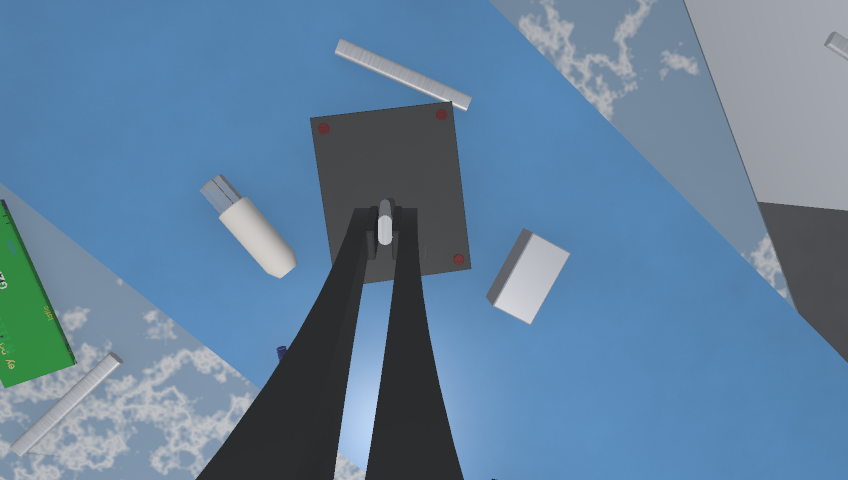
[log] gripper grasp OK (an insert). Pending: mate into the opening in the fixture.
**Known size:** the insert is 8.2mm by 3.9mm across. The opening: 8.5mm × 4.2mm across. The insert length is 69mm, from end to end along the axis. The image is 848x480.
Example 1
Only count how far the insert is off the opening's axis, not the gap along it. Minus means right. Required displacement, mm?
-2.5 mm

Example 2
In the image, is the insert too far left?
Yes

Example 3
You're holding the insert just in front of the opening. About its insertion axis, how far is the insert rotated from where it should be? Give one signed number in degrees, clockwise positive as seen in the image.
+7°

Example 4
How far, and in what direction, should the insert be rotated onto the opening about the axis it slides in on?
7 degrees counterclockwise

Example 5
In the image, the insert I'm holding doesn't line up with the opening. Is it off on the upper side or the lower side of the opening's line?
upper

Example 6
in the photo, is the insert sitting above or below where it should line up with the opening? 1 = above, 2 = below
1
